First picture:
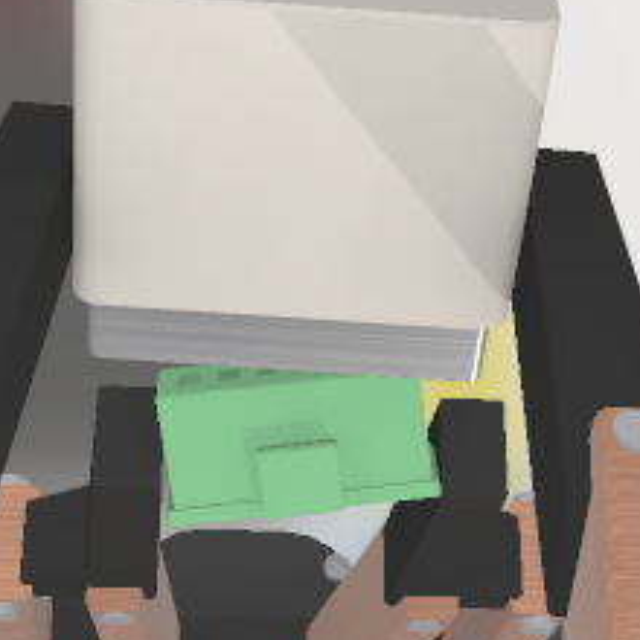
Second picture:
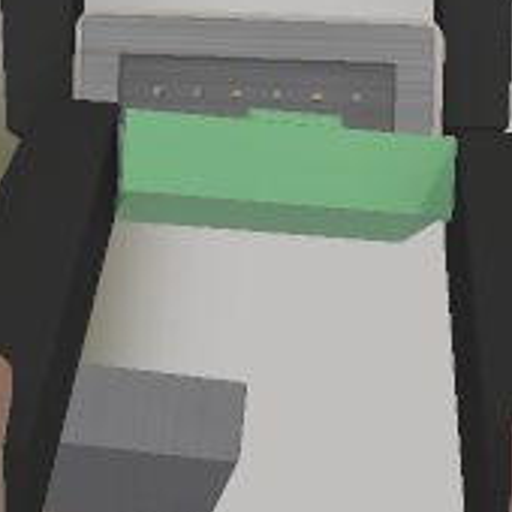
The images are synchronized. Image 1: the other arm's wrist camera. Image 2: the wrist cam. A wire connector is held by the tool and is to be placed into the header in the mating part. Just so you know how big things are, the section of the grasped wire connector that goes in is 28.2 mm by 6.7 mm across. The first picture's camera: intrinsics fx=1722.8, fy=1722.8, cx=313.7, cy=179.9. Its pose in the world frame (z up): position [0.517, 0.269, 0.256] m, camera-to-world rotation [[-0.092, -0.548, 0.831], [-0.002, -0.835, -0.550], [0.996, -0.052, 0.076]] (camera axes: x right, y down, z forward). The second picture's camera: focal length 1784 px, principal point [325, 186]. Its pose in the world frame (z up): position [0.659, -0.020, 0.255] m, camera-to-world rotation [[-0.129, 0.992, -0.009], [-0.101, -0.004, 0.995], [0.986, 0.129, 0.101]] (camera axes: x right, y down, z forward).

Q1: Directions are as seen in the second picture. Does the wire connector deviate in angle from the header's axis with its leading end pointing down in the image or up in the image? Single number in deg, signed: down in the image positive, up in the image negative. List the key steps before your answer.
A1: Leading end at [259, 198]
10 mm back along its center line: [280, 177]
If it were straight, that would be at [257, 198]
The difference has a component of 20.9 px up in the image
At about 11.04 px/mm, that's 20.9 / 11.04 = 1.9 mm
Its tail end leans asin(1.9 / 10) = 11° that way, so its leading end points down in the image
Answer: 11
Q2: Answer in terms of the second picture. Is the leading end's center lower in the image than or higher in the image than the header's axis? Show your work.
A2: Leading end at [259, 198], header at [256, 93]
Gap along the axis ≈ 14.6 mm
Pushed straight in, it lands at [262, 198]
Its miss has a component of 104.6 px down in the image
Scale that way ≈ 9.59 px/mm
Offset = 104.6 / 9.59 = 10.9 mm
Answer: Lower
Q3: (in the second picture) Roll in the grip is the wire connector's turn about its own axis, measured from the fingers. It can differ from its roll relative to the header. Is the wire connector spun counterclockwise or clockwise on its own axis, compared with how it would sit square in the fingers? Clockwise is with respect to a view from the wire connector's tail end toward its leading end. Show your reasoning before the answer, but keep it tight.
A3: Across its leading end, its midline runs from [113, 186] to [401, 209]
Square in the fingers, that would run from [113, 181] to [401, 214]
So it's rolled about 2° counterclockwise
Answer: Counterclockwise
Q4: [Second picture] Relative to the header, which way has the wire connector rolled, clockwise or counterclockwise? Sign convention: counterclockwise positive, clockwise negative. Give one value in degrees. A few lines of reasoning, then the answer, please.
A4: Across its leading end, its midline runs from [113, 186] to [401, 209]
Matched to the header, that would run from [112, 190] to [401, 205]
So it's rolled about 2° clockwise
Answer: -2
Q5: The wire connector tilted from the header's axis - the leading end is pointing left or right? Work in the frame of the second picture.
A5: Left
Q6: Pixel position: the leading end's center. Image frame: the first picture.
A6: [287, 367]
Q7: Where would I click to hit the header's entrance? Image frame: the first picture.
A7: [286, 321]
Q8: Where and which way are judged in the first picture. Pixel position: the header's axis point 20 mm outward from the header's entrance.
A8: [272, 474]
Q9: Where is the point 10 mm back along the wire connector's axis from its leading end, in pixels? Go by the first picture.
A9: [298, 448]
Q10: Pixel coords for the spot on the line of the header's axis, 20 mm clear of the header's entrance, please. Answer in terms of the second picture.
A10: [252, 80]
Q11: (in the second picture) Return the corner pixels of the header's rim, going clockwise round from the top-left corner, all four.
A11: [118, 53], [396, 62], [394, 133], [116, 124]
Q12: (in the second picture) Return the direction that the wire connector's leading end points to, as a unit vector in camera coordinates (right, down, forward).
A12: [-0.22, 0.20, 0.95]
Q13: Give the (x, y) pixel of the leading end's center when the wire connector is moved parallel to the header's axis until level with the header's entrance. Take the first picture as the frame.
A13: [297, 257]
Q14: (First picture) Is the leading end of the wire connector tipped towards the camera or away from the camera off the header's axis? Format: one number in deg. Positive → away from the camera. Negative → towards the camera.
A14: 11
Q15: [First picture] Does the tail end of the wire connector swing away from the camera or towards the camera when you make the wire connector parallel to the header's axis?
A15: Away
